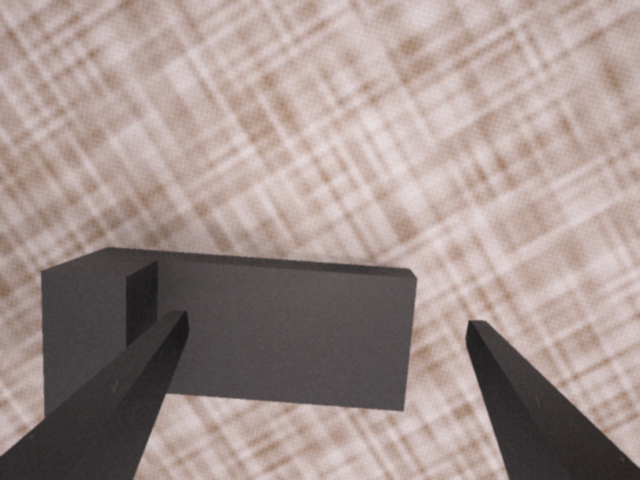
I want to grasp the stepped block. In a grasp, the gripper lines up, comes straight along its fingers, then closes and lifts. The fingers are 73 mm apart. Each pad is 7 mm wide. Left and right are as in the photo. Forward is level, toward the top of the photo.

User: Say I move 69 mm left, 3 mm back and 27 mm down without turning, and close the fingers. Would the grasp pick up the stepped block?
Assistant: Yes
